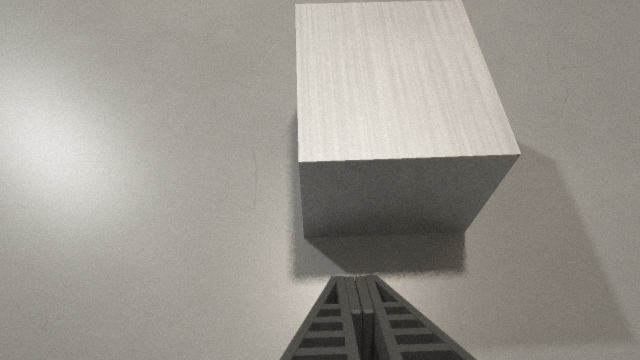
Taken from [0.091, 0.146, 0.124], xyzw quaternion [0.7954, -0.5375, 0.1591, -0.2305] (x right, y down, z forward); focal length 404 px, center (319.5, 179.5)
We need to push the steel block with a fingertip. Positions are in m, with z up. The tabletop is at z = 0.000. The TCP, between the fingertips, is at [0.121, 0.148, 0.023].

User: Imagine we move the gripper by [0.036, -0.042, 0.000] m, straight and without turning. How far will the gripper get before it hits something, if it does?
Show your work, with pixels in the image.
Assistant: Path of the gripper's tip: [354, 301] to [543, 236]
Height above the table: 0.023 m to 0.023 m
Nothing is in the way.
Answer: All the way

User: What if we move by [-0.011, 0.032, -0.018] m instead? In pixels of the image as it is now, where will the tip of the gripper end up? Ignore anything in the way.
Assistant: [233, 315]

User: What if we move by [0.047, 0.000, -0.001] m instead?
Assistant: [403, 161]

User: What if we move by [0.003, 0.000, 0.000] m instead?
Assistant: [358, 289]
